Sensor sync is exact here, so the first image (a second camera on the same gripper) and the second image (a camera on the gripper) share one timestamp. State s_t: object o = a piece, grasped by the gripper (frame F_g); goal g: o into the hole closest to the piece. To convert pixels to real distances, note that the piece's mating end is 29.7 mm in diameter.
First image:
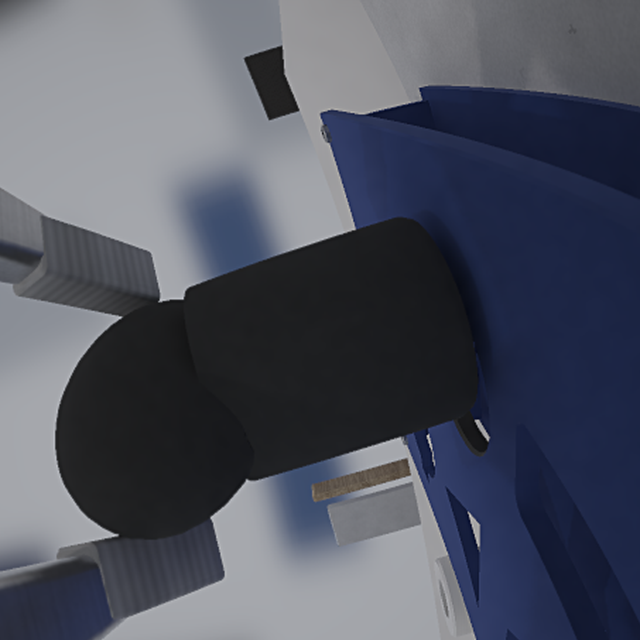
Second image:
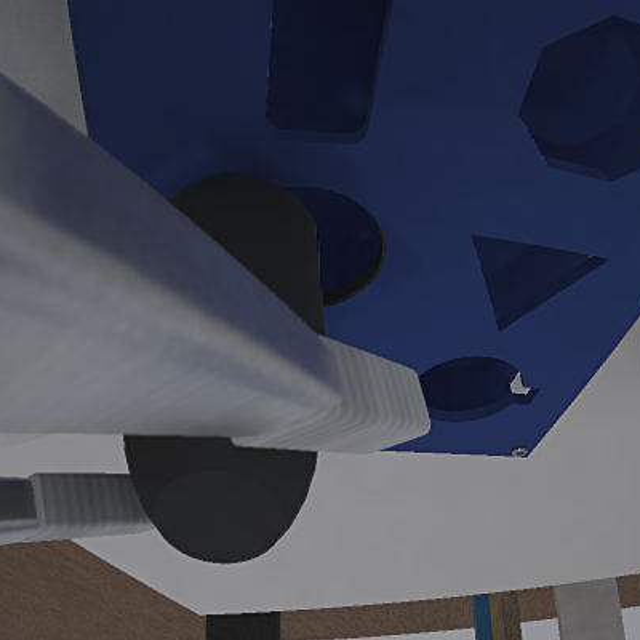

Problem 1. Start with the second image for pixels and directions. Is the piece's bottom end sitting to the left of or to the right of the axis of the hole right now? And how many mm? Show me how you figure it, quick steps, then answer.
Leading end at [235, 238], hole at [301, 253]
Gap along the axis ≈ 2.7 mm
Pushed straight in, it lands at [236, 229]
Its miss has a component of 66.2 px to the left
Scale that way ≈ 5.36 px/mm
Offset = 66.2 / 5.36 = 12.4 mm
Answer: 12.4 mm left

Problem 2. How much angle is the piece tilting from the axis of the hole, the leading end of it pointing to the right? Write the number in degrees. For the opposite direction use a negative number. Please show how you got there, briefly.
Leading end at [235, 238]
50 mm back along its center line: [220, 489]
If it were straight, that would be at [214, 491]
The difference has a component of 6.0 px to the right
At about 7.52 px/mm, that's 6.0 / 7.52 = 0.8 mm
Its tail end leans asin(0.8 / 50) = 1° that way, so its leading end points to the left
Answer: -1

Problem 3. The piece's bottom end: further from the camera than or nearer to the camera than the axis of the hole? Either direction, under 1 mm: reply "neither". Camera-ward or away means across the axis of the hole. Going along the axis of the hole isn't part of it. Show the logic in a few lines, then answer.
The second image: leading end at [235, 238], hole at [301, 253]
The first image: leading end at [437, 314], hole at [452, 362]
Let g be the gap along the axis, d the offset away from the second image's camera, and s the offset to the right in the second image
s ≈ -12.3 mm
In the second image it looks -3.1 mm out along the axis: 0.67 g + 0.74 d + 0.06 s = -3.1
In the first image it looks 0.0 mm out along the axis: 0.97 g + 0.19 d + 0.13 s = 0.0
Solving: g = 2.8 mm, d = -5.7 mm
Answer: Nearer

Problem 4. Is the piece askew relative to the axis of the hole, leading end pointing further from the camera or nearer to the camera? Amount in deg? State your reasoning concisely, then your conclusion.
Leading end at [235, 238]
50 mm back along its center line: [220, 489]
If it were straight, that would be at [214, 491]
The difference has a component of 2.3 px nearer to the camera
At about 3.21 px/mm, that's 2.3 / 3.21 = 0.7 mm
Its tail end leans asin(0.7 / 50) = 1° that way, so its leading end points further from the camera
Answer: 1° further
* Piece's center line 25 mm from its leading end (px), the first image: [273, 366]
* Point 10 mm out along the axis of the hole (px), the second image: [302, 290]
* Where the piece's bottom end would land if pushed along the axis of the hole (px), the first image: [455, 309]

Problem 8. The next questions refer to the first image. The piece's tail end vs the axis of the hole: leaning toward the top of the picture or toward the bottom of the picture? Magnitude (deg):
1° down
